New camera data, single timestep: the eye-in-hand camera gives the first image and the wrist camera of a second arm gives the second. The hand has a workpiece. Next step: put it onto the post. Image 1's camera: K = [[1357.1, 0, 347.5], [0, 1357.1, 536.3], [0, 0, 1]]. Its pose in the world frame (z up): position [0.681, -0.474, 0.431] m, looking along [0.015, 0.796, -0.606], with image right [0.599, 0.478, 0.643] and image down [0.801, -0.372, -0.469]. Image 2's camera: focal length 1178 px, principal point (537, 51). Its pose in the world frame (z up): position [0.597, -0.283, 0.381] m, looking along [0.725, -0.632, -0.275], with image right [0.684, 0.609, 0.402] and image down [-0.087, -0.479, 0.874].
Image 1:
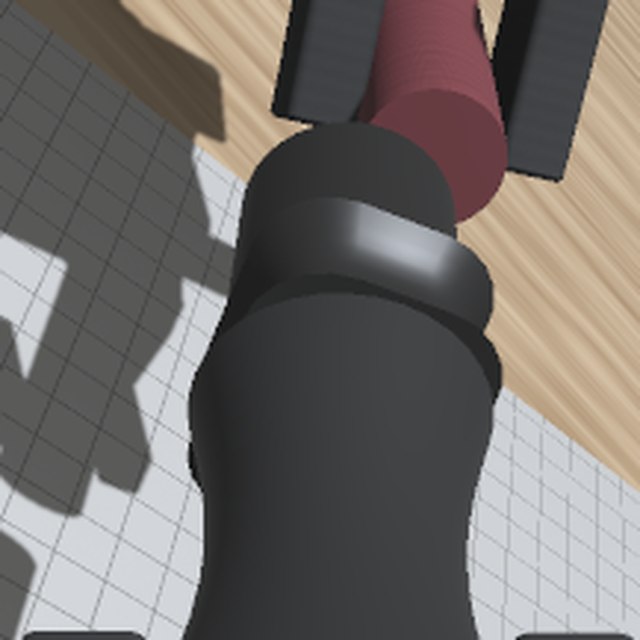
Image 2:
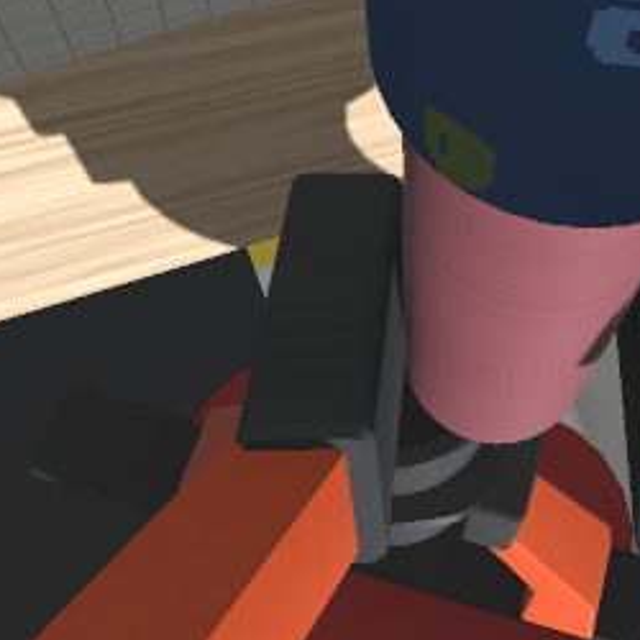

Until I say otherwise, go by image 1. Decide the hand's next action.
Move the workpiece 8.0 mm right and 0.6 mm away from the camera. Then guide it straight on.
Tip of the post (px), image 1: (432, 161)
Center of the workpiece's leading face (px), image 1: (348, 219)
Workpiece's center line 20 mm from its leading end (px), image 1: (343, 353)
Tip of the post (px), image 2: (497, 347)
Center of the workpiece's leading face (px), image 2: (399, 354)
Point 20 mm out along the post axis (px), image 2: (483, 403)
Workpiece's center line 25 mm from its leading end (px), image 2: (398, 405)
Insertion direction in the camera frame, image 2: [0.10, -0.48, -0.87]
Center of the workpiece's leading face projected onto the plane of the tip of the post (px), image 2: (398, 317)
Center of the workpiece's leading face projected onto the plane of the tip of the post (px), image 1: (347, 161)

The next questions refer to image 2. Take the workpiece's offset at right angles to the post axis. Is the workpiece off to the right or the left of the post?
It's off to the left.
